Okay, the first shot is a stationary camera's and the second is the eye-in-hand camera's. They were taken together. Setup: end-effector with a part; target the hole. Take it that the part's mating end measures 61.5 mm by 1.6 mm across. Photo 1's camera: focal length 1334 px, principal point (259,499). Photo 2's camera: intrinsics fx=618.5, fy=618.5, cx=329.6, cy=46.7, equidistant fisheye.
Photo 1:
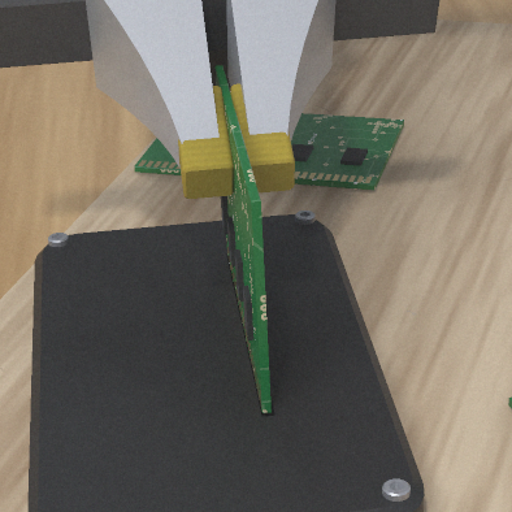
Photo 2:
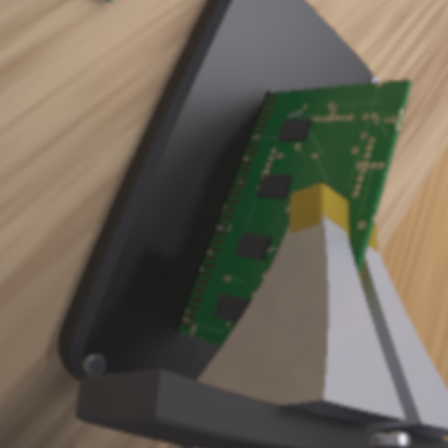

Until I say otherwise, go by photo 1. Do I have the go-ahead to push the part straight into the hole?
Yes. It's lined up and straight, so push it straight in.
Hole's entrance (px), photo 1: (248,327)
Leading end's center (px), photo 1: (247,326)
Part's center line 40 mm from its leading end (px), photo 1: (235,130)
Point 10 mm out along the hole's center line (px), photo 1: (246,282)
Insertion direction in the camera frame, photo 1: [0.04, 0.79, 0.61]
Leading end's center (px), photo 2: (226,206)
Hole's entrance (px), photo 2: (225,205)
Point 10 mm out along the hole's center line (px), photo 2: (256,208)
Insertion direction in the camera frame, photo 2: [-0.78, 0.12, 0.62]
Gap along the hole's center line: 0.2 mm
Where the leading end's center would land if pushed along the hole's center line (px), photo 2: (226,206)
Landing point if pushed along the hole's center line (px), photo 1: (247,327)
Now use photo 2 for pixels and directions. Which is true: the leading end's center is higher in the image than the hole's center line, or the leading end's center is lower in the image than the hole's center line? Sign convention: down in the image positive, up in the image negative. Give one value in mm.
0.2
